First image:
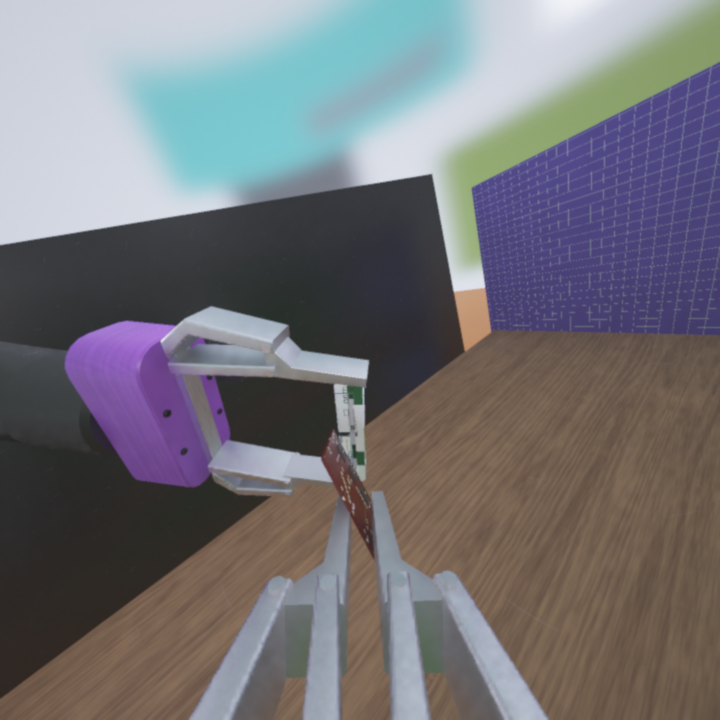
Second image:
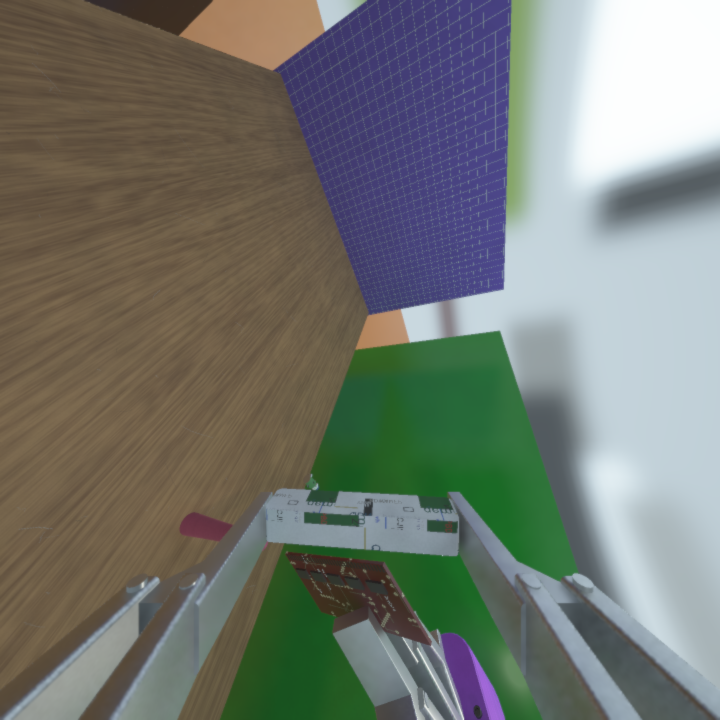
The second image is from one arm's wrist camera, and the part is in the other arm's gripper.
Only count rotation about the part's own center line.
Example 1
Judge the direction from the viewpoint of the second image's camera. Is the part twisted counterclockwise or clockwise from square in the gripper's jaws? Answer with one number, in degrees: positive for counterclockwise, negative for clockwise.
-26
